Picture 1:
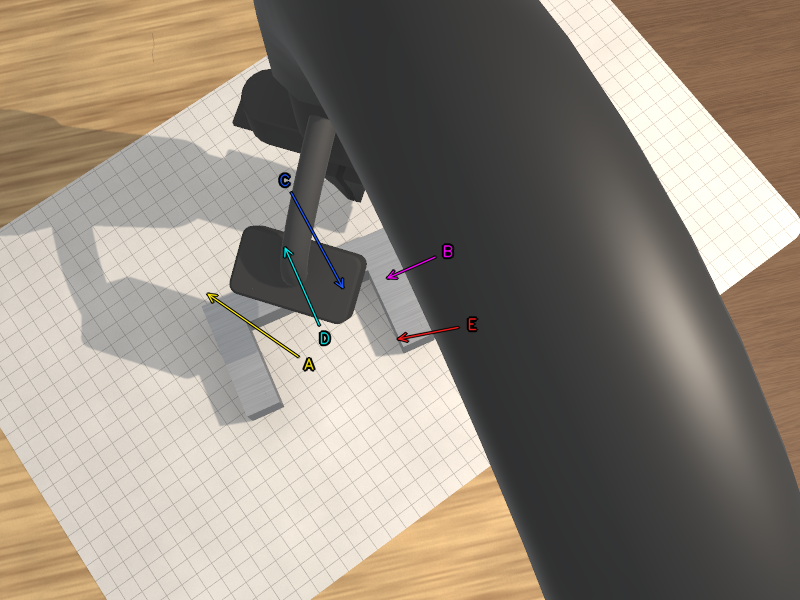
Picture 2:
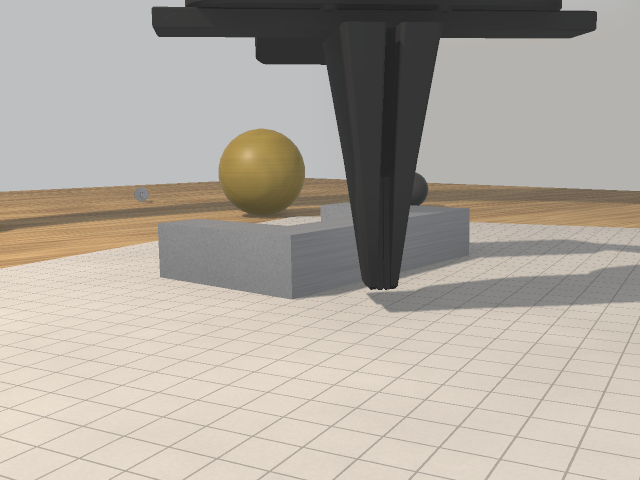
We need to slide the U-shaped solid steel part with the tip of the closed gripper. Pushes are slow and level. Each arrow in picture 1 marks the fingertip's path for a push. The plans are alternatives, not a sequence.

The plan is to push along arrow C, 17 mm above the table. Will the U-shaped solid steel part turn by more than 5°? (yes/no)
yes

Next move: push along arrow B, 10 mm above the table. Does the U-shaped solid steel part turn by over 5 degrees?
No.

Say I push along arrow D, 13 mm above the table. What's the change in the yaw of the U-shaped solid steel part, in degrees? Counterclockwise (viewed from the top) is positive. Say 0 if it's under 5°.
0
